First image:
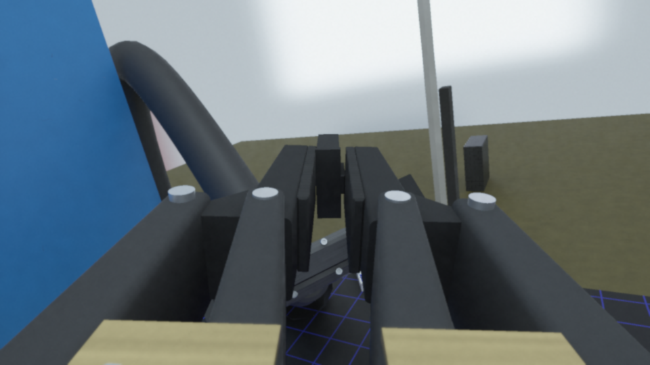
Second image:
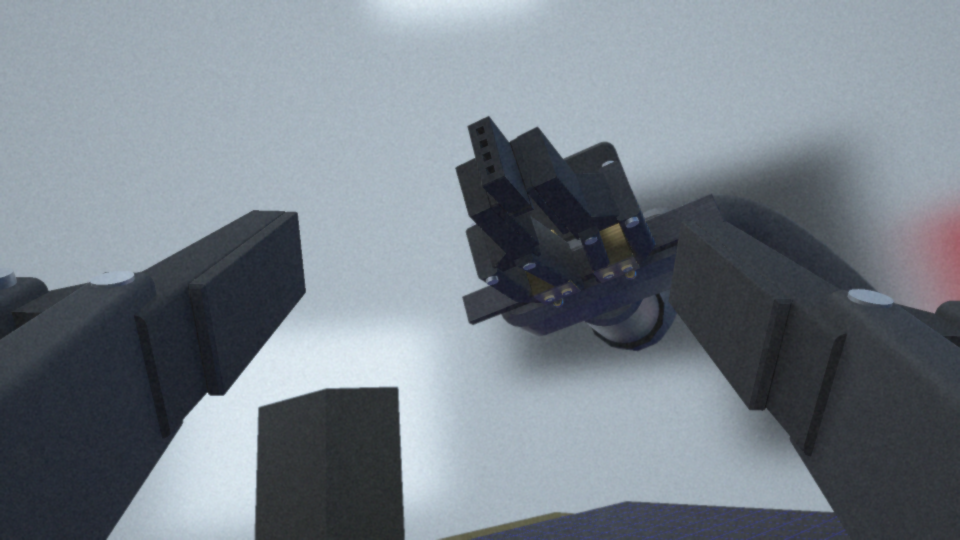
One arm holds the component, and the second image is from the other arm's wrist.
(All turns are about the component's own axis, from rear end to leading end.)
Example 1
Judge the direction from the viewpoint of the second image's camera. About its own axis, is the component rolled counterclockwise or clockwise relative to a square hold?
clockwise

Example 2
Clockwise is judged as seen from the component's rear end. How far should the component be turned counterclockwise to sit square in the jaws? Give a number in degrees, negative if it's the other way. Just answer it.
-2.6

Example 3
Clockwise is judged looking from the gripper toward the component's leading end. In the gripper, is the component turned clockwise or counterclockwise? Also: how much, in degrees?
2.6 deg counterclockwise
